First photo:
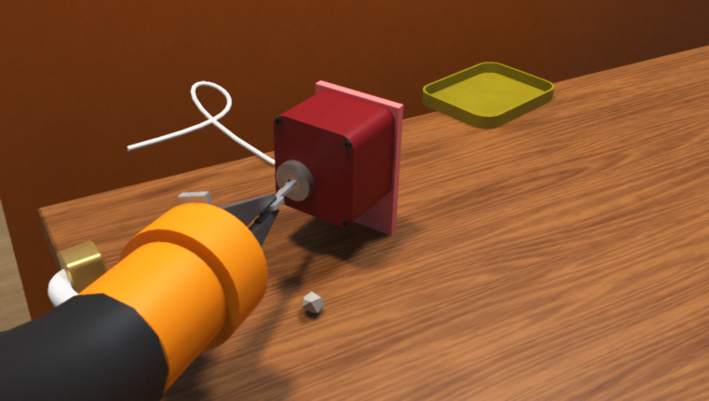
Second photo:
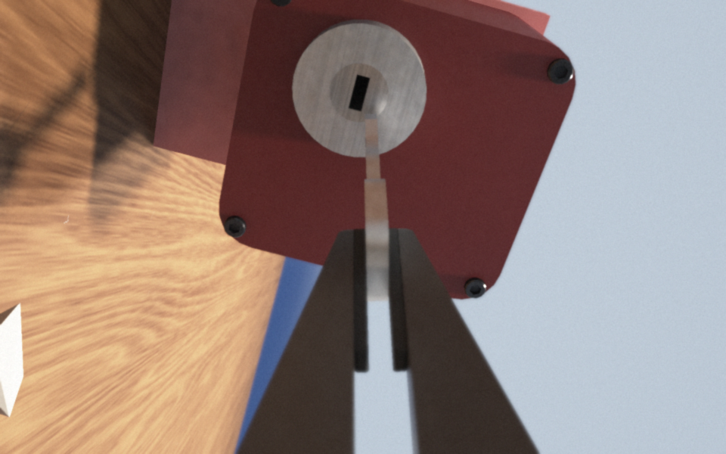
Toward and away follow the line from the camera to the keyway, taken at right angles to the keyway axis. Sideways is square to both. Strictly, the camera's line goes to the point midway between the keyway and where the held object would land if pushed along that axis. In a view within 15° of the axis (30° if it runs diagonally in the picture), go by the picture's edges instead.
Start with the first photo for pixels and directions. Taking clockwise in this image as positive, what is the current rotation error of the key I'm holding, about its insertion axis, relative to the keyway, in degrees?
-15°
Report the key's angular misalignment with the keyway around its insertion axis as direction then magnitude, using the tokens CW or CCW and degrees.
CCW 15
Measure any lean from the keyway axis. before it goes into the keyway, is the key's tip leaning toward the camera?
no
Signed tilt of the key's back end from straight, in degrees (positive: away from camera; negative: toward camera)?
-15°
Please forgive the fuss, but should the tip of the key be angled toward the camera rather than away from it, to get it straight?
Yes
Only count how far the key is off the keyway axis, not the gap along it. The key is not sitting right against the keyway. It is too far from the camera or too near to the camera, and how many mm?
Too near to the camera, by 5.7 mm.
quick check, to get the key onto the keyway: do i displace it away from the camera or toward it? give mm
away from the camera, 5.7 mm
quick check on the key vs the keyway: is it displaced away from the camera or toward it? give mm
toward the camera, 5.7 mm
